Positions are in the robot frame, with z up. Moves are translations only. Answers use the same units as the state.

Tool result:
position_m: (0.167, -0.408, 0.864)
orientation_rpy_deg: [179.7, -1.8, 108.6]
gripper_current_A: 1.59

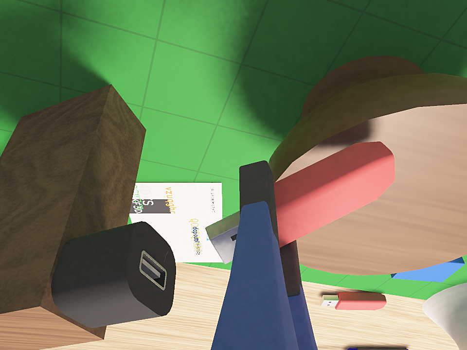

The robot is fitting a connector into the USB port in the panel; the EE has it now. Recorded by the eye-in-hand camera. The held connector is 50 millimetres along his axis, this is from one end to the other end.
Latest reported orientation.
[179.7, -1.8, 108.6]
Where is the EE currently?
(0.167, -0.408, 0.864)
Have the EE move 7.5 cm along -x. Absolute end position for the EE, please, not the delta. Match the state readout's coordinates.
(0.092, -0.408, 0.864)
